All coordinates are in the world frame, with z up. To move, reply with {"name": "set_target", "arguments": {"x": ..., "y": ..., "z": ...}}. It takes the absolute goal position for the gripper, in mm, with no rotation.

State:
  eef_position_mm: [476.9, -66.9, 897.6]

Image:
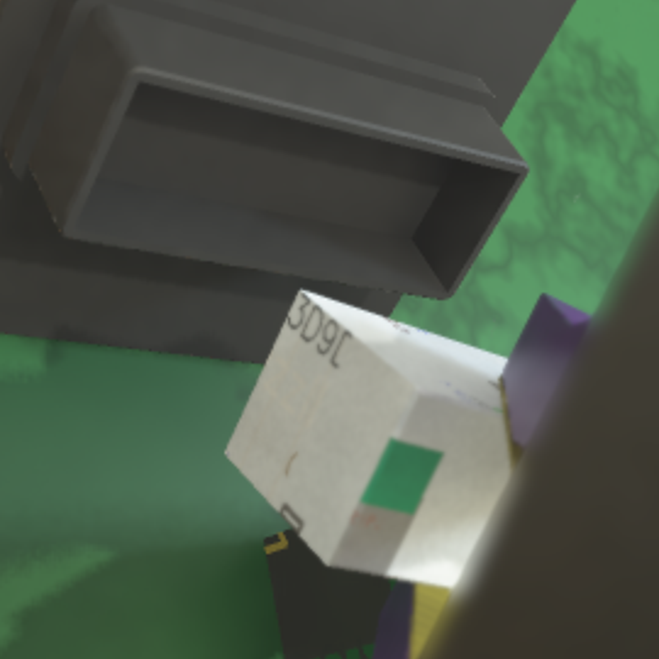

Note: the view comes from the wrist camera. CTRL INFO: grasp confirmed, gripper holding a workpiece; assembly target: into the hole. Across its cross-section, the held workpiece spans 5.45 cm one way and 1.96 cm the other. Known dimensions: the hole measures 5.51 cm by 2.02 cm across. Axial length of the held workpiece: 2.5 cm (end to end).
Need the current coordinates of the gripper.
[476.9, -66.9, 897.6]

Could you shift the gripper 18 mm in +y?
{"name": "set_target", "arguments": {"x": 476.9, "y": -48.9, "z": 897.6}}
